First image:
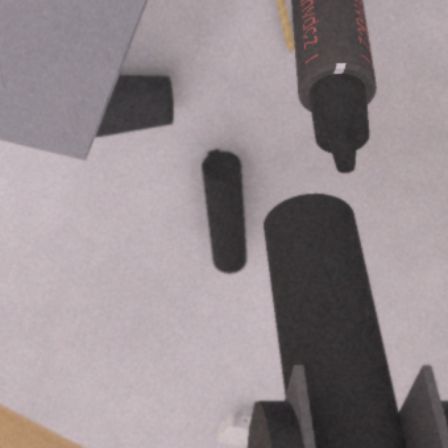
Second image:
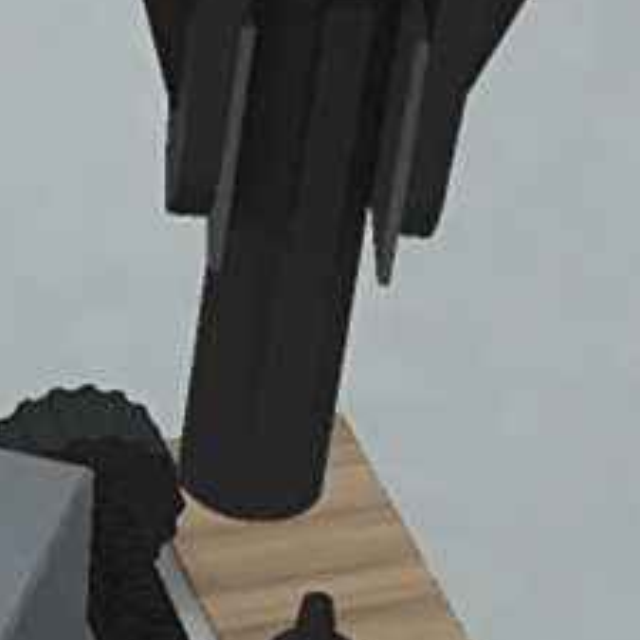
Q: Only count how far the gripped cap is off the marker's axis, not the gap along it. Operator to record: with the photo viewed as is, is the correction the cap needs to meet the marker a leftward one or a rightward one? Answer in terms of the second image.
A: Rightward
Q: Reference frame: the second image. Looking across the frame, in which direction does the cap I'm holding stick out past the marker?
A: To the left.
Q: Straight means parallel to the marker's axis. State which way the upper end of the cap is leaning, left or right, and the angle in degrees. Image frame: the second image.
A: Right, 4 degrees
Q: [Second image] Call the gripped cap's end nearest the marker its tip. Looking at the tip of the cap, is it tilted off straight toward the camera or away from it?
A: Toward
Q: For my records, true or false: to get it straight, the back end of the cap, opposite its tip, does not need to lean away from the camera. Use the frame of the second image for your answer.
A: True
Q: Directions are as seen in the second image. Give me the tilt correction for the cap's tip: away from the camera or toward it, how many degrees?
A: Away from the camera, 3°
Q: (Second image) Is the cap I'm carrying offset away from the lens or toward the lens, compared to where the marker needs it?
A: It's offset away from the lens.
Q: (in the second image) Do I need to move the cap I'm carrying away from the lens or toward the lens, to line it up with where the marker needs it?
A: I need to move it toward the lens.
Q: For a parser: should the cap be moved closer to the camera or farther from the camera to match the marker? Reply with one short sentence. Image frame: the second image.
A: It should be moved closer to the camera.
